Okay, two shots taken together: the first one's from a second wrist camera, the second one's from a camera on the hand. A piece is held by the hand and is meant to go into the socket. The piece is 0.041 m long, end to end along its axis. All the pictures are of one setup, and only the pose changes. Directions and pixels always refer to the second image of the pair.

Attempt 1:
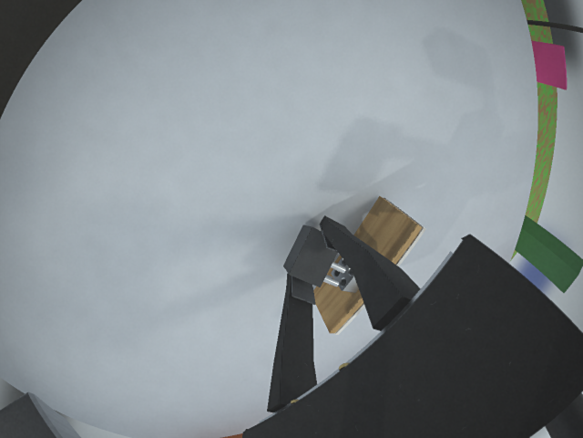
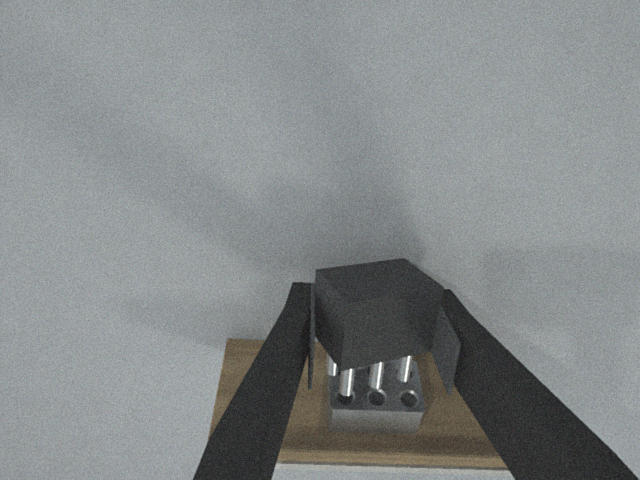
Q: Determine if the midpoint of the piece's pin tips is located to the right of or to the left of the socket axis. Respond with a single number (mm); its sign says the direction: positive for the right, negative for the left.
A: -3.9

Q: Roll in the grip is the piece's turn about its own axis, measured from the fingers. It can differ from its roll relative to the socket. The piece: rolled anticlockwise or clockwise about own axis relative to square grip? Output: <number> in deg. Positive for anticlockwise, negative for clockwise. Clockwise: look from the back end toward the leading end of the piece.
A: 22

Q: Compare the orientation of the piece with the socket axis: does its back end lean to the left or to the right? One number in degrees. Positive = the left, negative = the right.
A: 4
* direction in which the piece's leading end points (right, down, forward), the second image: [-0.06, 0.93, 0.37]

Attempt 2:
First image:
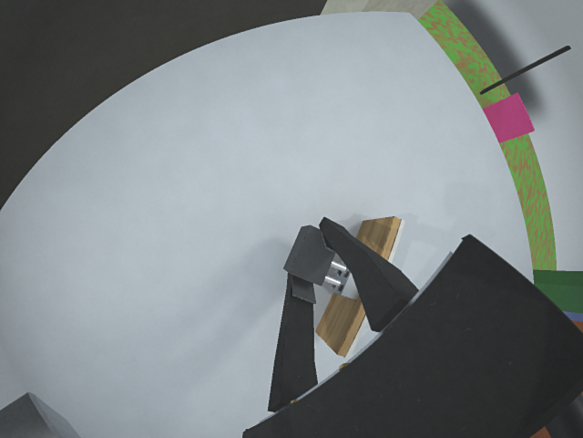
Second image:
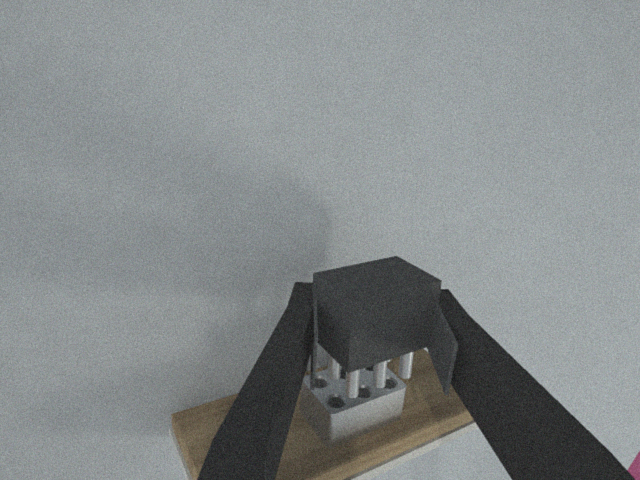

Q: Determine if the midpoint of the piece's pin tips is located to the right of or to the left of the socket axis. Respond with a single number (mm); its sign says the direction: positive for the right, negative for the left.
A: 5.5

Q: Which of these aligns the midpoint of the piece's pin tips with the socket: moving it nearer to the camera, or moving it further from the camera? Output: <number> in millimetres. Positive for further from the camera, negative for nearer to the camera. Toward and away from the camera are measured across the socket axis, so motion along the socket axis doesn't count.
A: 2.3

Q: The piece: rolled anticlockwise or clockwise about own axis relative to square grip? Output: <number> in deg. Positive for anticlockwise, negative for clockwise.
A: 29

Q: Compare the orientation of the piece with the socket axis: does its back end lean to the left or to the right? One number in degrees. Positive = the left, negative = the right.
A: 2
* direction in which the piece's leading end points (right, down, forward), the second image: [-0.03, 0.94, 0.35]
